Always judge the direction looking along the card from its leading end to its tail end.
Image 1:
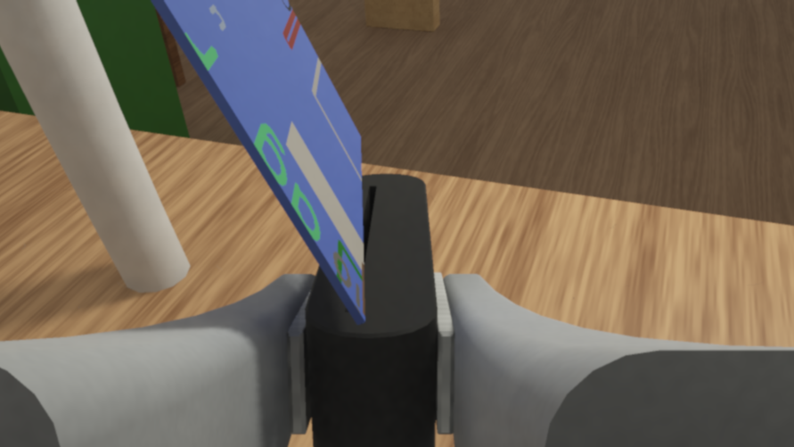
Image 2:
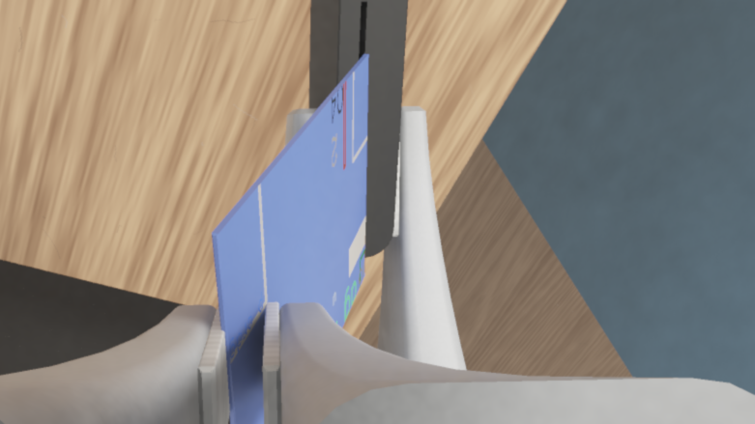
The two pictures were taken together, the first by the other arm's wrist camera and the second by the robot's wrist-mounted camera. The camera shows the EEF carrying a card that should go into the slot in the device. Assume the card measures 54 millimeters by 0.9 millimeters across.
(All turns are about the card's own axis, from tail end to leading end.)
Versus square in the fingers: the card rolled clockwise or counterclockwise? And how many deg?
clockwise, 1°
